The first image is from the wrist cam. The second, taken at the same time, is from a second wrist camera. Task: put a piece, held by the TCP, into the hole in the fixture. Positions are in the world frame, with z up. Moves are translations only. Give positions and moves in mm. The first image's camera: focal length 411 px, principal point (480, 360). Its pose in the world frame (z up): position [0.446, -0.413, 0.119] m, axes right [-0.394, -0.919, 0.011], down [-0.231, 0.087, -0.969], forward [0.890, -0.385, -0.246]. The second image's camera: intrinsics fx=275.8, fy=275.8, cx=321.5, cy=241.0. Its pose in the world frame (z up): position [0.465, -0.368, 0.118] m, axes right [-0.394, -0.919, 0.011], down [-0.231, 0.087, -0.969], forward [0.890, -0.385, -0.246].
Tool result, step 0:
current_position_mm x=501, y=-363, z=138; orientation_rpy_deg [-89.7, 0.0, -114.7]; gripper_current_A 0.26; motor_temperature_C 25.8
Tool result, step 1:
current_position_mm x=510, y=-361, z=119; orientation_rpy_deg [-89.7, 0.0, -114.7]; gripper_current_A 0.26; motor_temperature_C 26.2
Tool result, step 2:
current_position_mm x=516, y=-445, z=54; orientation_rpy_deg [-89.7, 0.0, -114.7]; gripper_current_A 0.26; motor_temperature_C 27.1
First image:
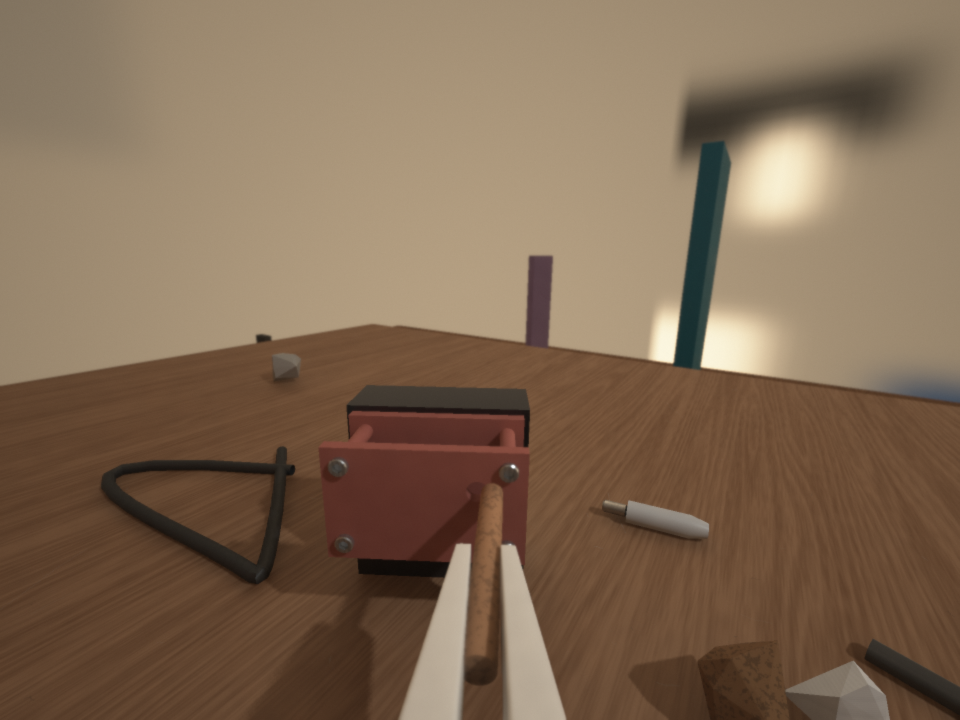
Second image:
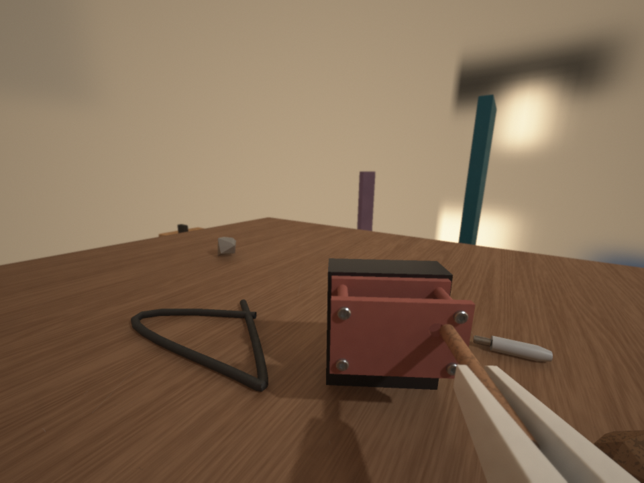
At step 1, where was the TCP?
x=510, y=-361, z=119
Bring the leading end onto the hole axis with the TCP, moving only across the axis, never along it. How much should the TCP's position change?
x=2, y=4, z=0
